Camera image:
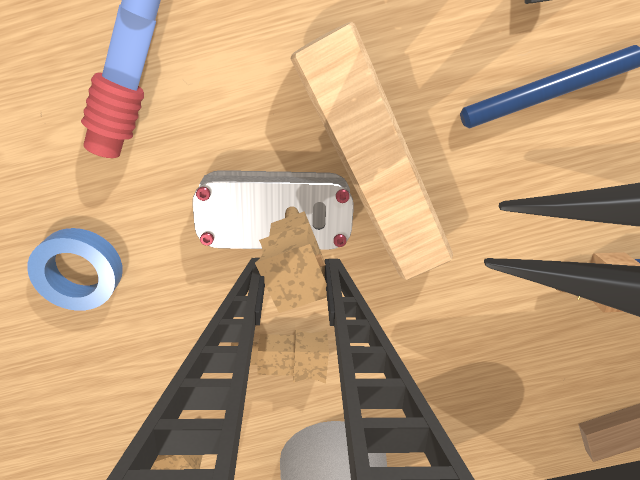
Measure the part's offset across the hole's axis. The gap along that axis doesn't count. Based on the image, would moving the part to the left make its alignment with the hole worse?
Yes

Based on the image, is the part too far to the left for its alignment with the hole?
Yes

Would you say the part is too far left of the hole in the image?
Yes

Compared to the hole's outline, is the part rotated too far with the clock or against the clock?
against

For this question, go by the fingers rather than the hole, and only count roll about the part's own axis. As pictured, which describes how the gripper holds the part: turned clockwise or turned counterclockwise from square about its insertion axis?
It's held turned counterclockwise from square.

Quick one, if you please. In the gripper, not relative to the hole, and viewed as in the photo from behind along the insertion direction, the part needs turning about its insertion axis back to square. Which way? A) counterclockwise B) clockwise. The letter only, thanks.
B

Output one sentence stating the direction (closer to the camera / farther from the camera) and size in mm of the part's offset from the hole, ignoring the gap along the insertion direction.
The part is 2.5 mm closer to the camera.

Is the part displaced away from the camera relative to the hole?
No

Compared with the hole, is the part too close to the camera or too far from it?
Too close
